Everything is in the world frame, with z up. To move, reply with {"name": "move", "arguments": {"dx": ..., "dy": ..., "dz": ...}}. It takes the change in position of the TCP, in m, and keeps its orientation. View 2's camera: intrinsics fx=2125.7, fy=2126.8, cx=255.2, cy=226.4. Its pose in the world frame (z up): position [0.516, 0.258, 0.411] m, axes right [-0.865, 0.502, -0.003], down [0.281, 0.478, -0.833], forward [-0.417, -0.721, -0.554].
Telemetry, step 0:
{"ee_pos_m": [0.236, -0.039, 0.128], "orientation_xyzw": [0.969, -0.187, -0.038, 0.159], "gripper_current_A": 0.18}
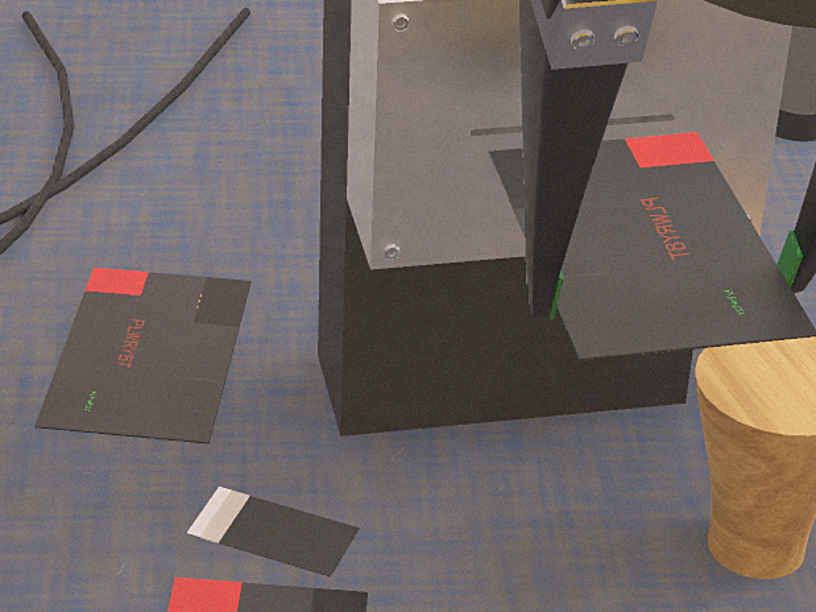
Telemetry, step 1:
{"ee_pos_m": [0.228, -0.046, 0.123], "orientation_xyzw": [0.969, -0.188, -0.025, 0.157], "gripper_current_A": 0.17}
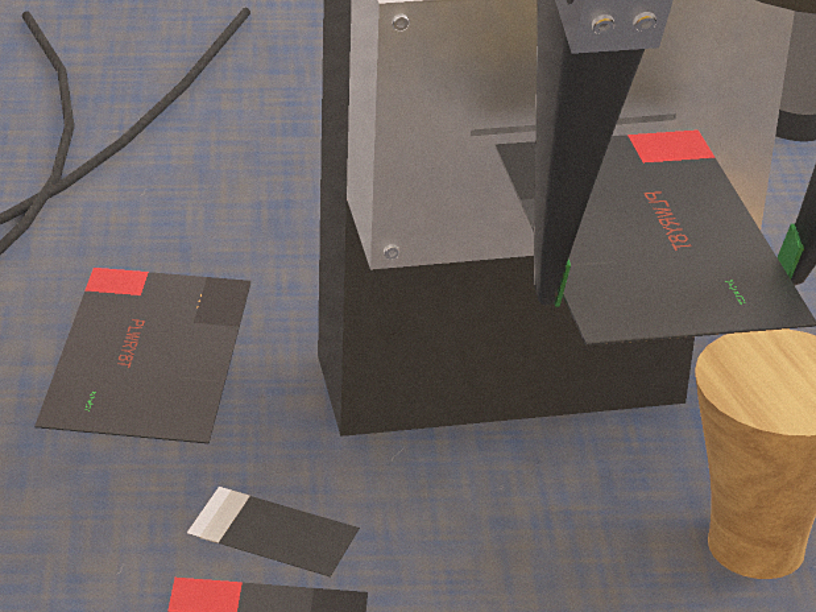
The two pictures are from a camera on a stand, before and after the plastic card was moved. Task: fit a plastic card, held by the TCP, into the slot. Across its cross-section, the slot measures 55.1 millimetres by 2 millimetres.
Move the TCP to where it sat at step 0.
{"name": "move", "arguments": {"dx": 0.008, "dy": 0.007, "dz": 0.005}}
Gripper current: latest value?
0.17 A
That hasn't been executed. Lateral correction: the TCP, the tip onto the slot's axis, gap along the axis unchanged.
{"name": "move", "arguments": {"dx": 0.004, "dy": -0.001, "dz": 0.000}}
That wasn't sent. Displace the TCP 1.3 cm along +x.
{"name": "move", "arguments": {"dx": 0.013, "dy": 0.000, "dz": 0.000}}
